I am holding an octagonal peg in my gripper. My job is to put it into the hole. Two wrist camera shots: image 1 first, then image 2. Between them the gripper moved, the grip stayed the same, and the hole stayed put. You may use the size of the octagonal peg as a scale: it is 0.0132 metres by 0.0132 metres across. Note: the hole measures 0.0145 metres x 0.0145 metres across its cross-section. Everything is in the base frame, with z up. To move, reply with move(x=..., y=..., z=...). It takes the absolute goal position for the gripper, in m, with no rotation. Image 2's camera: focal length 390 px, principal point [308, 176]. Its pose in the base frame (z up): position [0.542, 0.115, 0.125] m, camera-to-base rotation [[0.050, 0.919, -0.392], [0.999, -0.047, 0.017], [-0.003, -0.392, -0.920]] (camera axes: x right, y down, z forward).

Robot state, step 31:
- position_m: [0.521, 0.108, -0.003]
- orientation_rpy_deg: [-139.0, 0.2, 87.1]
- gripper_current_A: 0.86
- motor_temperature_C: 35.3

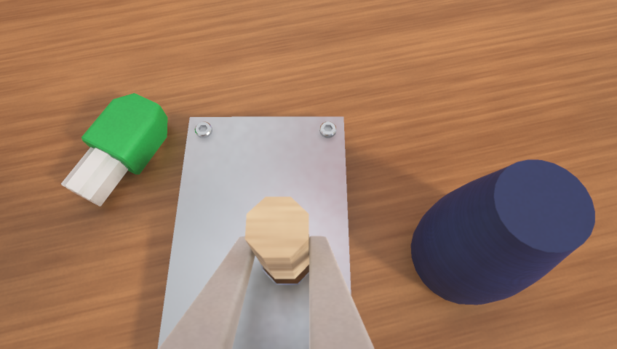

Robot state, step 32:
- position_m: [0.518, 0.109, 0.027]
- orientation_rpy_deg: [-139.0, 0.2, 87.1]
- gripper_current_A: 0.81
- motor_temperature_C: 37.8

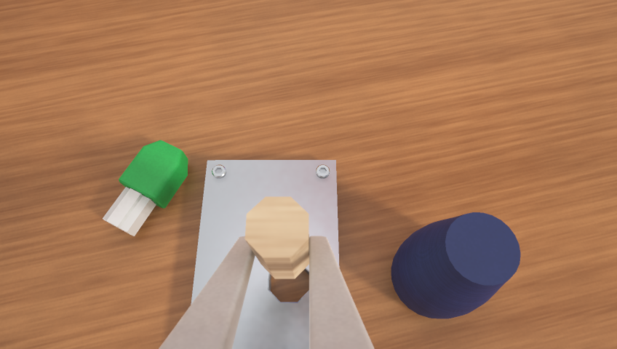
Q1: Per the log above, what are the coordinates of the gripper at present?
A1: [0.518, 0.109, 0.027]

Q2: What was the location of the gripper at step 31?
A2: [0.521, 0.108, -0.003]

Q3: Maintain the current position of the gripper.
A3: move(x=0.518, y=0.109, z=0.027)
